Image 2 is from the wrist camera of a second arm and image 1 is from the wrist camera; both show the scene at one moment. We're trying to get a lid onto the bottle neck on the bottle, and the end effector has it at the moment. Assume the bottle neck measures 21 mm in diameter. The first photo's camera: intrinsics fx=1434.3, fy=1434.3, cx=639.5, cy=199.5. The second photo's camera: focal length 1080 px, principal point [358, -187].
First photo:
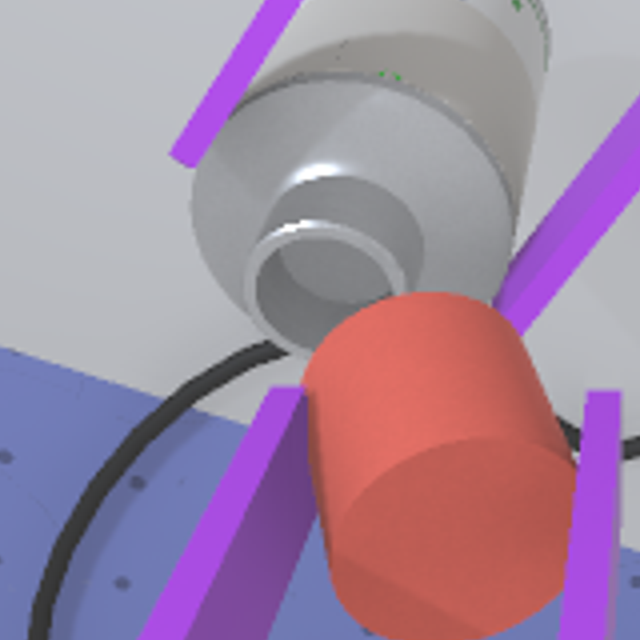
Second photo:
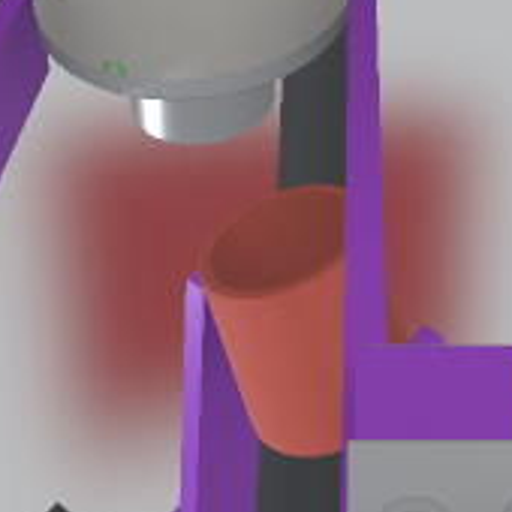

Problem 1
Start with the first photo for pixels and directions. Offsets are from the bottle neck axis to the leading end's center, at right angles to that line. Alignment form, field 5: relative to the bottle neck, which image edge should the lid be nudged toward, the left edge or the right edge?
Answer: Left edge
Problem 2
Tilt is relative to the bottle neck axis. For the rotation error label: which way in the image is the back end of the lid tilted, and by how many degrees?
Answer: Right, 18°
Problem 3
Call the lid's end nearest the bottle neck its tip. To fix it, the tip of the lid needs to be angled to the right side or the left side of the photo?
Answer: It needs to be angled to the right side.
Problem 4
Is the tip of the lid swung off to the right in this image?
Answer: No.
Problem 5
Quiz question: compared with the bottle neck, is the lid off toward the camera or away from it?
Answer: Toward it
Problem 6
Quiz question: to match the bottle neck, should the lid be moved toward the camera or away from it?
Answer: Away from it
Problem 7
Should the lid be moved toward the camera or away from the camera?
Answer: away from the camera
